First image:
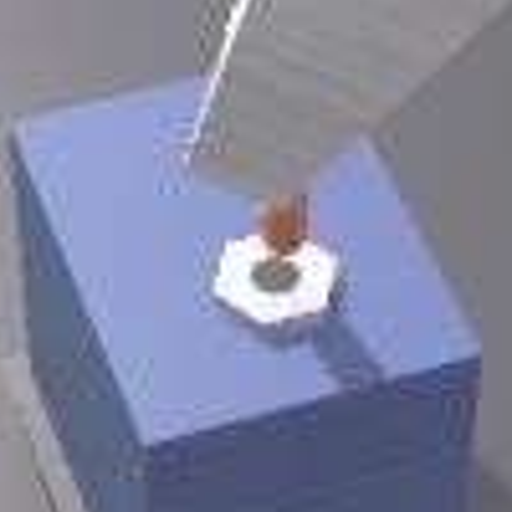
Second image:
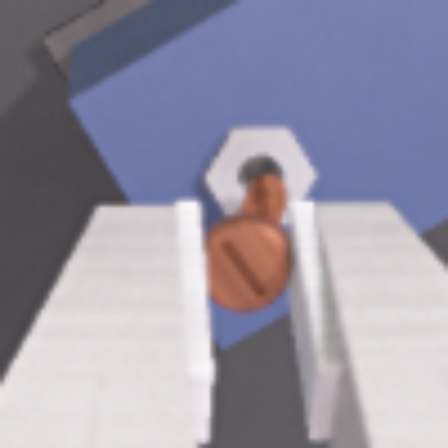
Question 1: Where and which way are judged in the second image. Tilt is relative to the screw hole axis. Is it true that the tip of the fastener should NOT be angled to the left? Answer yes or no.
no
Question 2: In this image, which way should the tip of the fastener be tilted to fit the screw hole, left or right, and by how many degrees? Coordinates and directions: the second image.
Left, 10 degrees
